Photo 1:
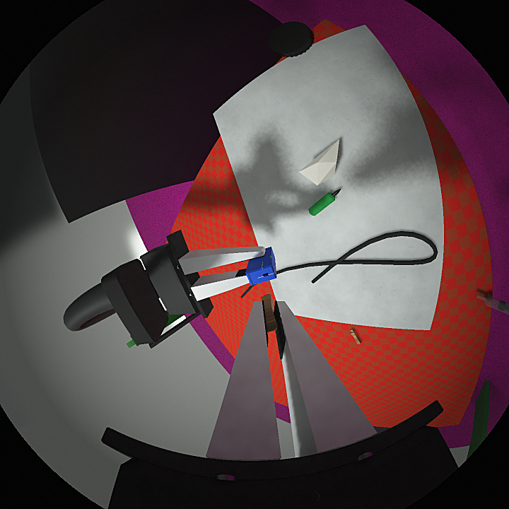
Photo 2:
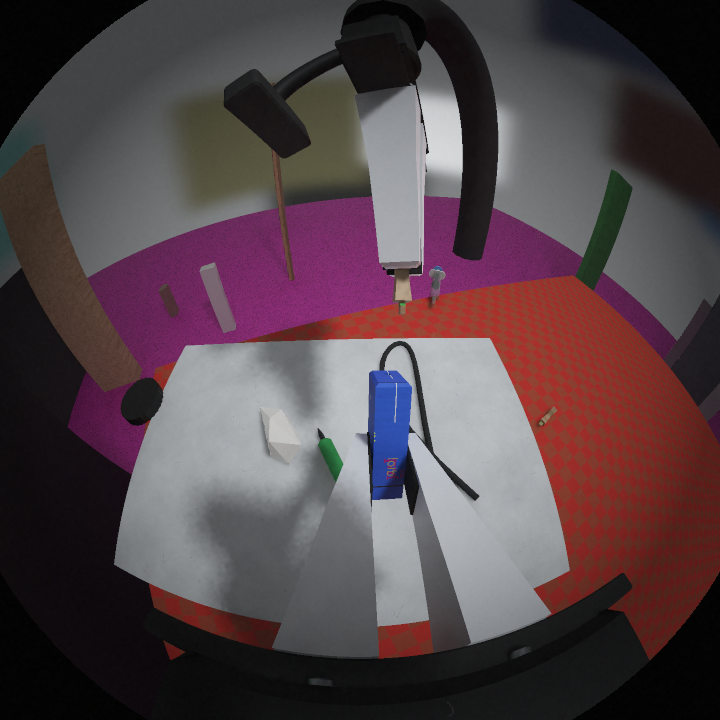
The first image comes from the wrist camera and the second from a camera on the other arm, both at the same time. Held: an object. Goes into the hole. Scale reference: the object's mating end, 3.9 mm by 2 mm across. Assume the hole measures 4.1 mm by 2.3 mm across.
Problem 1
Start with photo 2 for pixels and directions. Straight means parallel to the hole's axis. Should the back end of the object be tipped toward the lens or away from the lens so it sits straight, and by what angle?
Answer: Toward the lens, 5.5°
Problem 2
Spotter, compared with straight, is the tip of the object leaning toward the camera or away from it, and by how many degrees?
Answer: Toward the camera, 5.5°
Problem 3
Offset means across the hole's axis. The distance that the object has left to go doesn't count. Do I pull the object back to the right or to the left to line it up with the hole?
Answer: left
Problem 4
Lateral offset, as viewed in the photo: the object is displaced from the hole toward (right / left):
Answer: Right
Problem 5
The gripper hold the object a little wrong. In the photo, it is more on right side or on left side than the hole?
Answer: Right side
